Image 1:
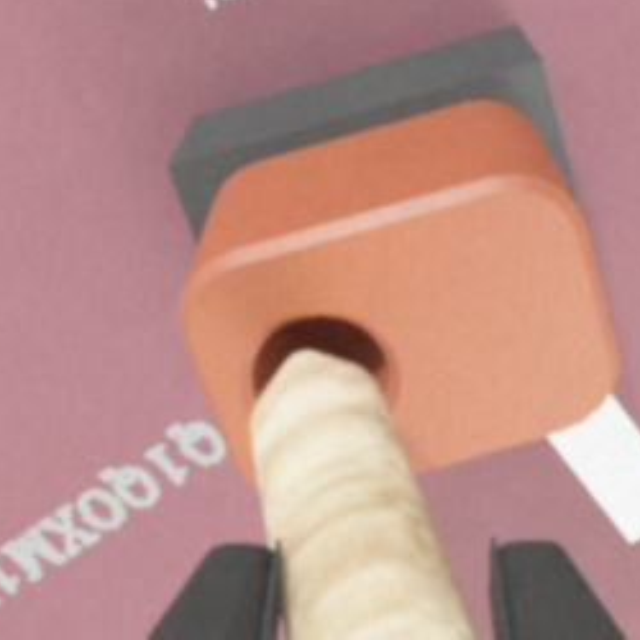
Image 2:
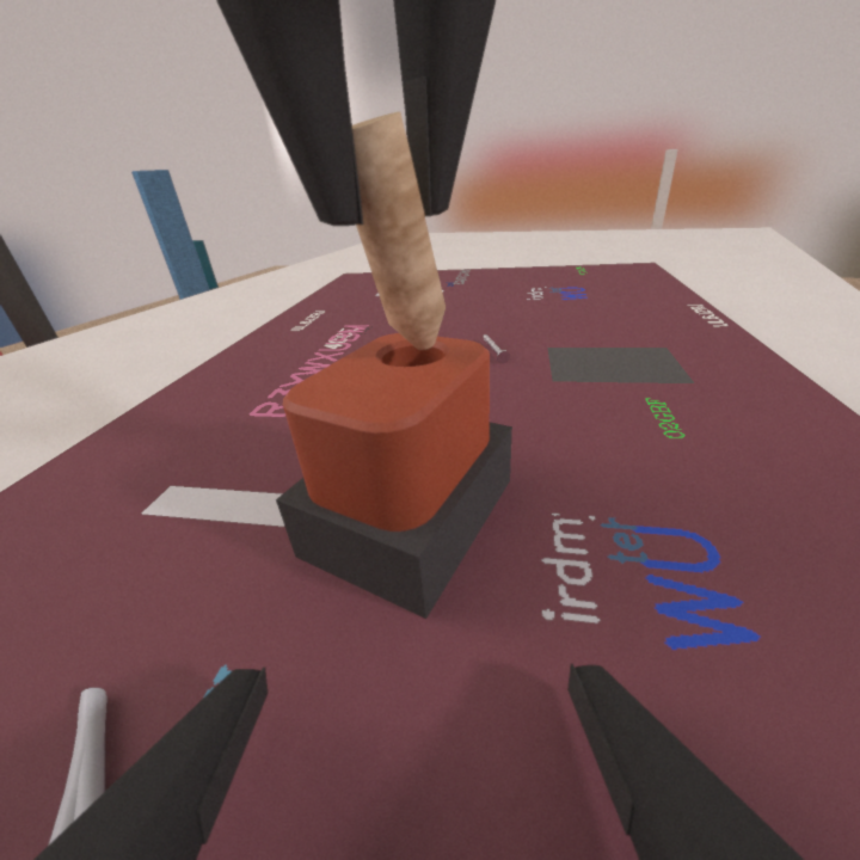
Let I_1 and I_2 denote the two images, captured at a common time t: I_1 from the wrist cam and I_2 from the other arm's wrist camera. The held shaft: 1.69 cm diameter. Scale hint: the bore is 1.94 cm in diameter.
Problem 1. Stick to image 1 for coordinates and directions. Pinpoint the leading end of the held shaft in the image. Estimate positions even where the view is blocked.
[304, 370]
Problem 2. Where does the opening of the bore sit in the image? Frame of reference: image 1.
[319, 383]
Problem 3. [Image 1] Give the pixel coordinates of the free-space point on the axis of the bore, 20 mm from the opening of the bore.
[313, 489]
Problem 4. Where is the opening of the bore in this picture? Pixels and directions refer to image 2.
[412, 352]
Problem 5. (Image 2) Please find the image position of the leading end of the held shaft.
[425, 344]
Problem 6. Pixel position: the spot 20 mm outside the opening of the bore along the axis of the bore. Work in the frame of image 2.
[405, 284]
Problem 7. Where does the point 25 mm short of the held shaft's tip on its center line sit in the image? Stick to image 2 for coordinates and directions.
[402, 261]
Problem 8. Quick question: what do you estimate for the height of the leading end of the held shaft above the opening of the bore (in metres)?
0.003
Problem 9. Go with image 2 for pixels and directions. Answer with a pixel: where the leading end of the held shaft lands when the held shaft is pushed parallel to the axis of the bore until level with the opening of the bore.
[426, 352]
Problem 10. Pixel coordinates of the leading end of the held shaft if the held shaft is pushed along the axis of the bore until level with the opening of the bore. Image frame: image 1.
[305, 358]
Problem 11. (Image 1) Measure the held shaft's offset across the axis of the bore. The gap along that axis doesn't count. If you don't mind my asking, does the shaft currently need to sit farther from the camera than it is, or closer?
farther
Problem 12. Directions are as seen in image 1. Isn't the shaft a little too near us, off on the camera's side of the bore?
Yes
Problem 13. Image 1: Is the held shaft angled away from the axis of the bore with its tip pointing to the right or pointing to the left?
left
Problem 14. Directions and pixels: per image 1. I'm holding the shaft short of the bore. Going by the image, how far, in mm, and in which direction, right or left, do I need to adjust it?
2 mm, right
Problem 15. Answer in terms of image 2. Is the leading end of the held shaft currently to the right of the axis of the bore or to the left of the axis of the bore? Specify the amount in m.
0.004 m right
